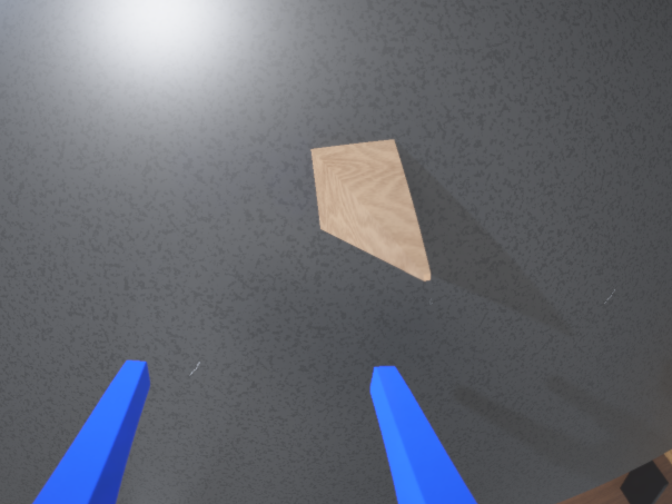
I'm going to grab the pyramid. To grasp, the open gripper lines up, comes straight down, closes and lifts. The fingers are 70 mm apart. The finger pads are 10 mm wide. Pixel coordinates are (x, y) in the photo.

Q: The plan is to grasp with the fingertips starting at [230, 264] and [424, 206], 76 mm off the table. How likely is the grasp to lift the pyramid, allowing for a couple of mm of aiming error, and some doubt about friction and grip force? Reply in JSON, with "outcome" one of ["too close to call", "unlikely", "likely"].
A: {"outcome": "too close to call"}
